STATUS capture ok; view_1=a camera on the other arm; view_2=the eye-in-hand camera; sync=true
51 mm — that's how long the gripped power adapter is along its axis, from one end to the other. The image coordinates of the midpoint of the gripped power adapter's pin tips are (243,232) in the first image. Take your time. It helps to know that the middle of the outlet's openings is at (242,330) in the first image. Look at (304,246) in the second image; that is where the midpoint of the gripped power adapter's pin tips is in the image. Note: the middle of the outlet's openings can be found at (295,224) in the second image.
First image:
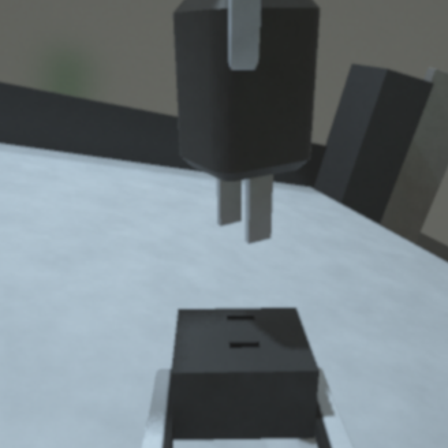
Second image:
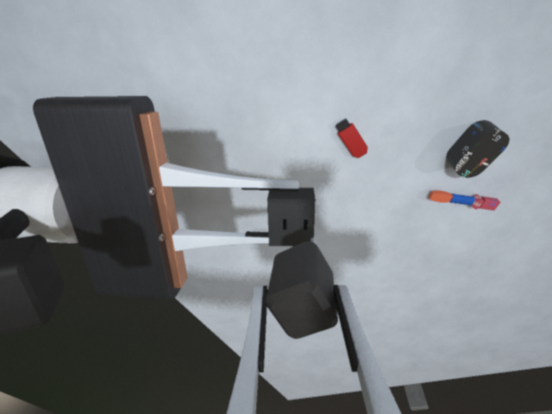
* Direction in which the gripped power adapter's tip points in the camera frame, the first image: [0.03, 0.91, 0.42]

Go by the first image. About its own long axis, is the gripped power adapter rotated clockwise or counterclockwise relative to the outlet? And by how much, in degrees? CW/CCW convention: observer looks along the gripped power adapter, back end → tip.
Counterclockwise, 29 degrees

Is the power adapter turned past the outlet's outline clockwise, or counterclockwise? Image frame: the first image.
counterclockwise
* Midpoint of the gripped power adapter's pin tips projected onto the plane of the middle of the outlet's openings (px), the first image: (242,320)
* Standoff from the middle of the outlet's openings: 24.6 mm

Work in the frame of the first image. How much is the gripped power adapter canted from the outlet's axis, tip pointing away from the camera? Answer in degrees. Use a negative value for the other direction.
+3

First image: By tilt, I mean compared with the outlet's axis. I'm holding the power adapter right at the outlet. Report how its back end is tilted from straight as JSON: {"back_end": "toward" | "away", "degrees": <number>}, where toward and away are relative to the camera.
{"back_end": "toward", "degrees": 3}

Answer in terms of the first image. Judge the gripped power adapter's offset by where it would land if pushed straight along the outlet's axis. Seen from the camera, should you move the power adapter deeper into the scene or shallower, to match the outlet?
Shallower

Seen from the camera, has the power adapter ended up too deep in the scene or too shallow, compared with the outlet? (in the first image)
Too deep
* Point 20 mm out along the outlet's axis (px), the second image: (295,241)
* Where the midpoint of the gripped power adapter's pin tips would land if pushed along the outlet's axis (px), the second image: (303,225)
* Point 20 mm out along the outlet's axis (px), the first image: (243,257)

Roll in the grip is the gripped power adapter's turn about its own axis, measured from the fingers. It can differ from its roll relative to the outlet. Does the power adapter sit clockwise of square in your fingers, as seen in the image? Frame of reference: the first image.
No
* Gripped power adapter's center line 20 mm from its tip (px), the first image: (243,150)
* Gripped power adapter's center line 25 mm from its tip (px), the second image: (303,275)

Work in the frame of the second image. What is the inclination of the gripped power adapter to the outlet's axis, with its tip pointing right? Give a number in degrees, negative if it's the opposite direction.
+3

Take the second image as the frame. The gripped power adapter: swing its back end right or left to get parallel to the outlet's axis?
Right
